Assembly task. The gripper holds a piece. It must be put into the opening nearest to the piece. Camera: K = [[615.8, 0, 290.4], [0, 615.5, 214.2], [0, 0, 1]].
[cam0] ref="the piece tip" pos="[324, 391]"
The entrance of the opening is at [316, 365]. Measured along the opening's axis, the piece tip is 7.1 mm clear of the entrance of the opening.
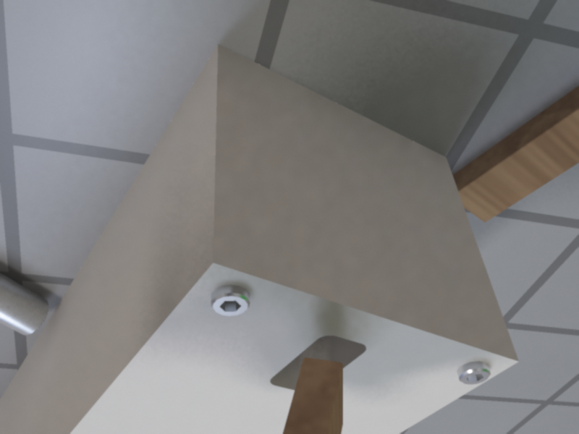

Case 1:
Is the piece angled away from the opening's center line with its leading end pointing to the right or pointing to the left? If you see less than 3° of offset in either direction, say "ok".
right

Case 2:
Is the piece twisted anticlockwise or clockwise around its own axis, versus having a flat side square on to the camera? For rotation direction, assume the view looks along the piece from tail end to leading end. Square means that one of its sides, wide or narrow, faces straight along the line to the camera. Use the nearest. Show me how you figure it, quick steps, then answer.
Across its leading end, its midline runs from [305, 388] to [343, 394]
Square to the camera, that would run from [305, 386] to [342, 396]
So it's rolled about 9° anticlockwise
Final answer: anticlockwise

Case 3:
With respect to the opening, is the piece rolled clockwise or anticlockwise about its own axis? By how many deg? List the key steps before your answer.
Across its leading end, its midline runs from [305, 388] to [343, 394]
Matched to the opening, that would run from [308, 381] to [339, 401]
So it's rolled about 37° anticlockwise
Final answer: 37° anticlockwise

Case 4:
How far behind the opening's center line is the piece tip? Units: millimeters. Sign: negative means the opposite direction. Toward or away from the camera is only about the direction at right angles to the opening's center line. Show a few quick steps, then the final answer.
Leading end at [324, 391], opening at [316, 365]
Gap along the axis ≈ 7.1 mm
Pushed straight in, it lands at [319, 349]
Its miss has a component of 15.8 px toward the viewer
Scale that way ≈ 3.14 px/mm
Offset = 15.8 / 3.14 = 5.0 mm
Final answer: -5.0

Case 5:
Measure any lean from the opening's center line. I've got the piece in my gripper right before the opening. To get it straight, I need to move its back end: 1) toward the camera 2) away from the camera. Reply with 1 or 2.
2

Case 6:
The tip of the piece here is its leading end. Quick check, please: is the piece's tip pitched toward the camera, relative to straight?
No

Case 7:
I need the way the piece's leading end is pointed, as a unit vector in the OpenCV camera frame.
[0.23, -0.57, 0.79]

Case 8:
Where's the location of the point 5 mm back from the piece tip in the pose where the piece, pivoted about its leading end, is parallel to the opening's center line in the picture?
[327, 423]
